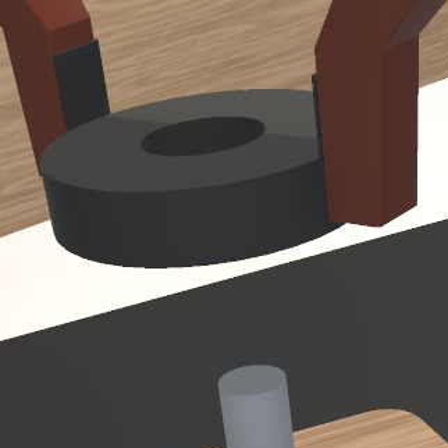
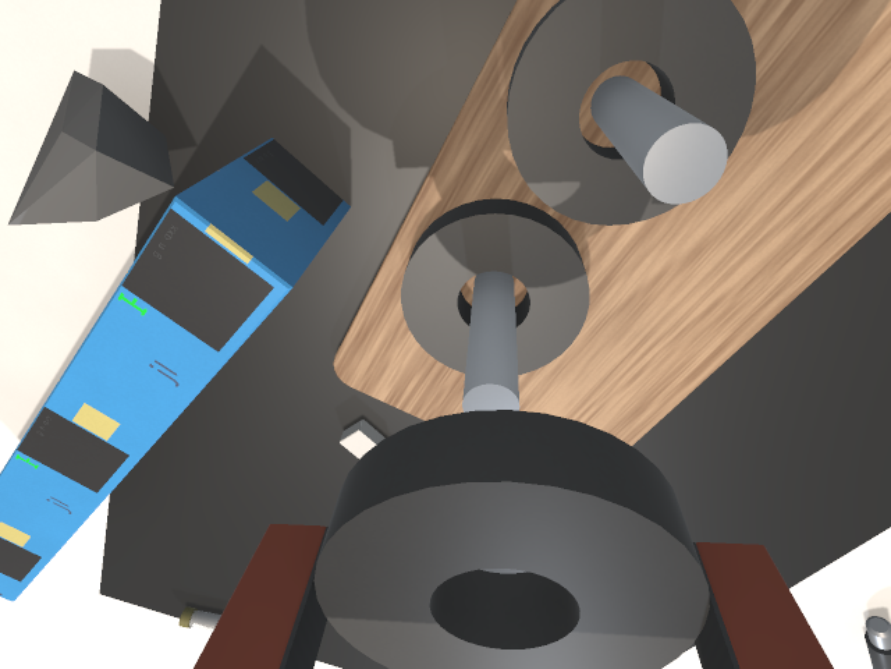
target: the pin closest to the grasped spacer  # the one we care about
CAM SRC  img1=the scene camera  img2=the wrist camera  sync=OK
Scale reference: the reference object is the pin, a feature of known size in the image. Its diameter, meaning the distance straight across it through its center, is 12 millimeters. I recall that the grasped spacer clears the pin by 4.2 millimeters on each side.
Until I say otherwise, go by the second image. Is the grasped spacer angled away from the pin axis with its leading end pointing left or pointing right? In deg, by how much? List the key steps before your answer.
Leading end at (503, 535)
10 mm back along its center line: (503, 598)
If it were straight, that would be at (503, 598)
The difference has a component of 0.1 px right
At about 7.23 px/mm, that's 0.1 / 7.23 = 0.0 mm
Its rear end leans asin(0.0 / 10) = 0° that way
Final answer: 0 degrees
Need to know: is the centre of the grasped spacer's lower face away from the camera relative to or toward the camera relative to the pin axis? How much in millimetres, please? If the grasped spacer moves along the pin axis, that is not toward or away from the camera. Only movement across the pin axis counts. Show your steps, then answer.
The second image: leading end at (503, 535), pin at (490, 406)
The first image: leading end at (212, 207), pin at (251, 380)
Let g be the gap along the axis, d the offset away from the second image's camera, and s the offset to the right in the second image
s ≈ 2.5 mm
In the second image it looks 19.8 mm out along the axis: 0.66 g + 0.75 d - 0.01 s = 19.8
In the first image it looks 28.7 mm out along the axis: 0.9 g + 0.32 d + 0.29 s = 28.7
Solving: g = 31.6 mm, d = -1.3 mm
Final answer: Toward, 1.3 mm
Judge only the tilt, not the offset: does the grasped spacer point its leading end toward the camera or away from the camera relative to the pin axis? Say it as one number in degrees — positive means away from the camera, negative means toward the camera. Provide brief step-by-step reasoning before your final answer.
Leading end at (503, 535)
10 mm back along its center line: (503, 598)
If it were straight, that would be at (503, 598)
The difference has a component of 0.1 px toward the camera
At about 3.95 px/mm, that's 0.1 / 3.95 = 0.0 mm
Its rear end leans asin(0.0 / 10) = 0° that way
Final answer: 0
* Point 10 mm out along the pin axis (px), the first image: (245, 327)
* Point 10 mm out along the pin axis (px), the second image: (489, 441)
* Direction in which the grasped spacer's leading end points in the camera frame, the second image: [0.09, -0.55, 0.83]
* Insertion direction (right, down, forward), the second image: [0.09, -0.55, 0.83]
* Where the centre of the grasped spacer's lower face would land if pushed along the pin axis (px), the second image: (502, 402)
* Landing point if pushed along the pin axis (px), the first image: (236, 380)
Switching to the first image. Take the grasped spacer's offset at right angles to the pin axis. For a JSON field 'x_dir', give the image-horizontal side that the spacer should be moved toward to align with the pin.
right
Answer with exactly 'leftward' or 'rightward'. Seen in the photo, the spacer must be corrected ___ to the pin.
rightward
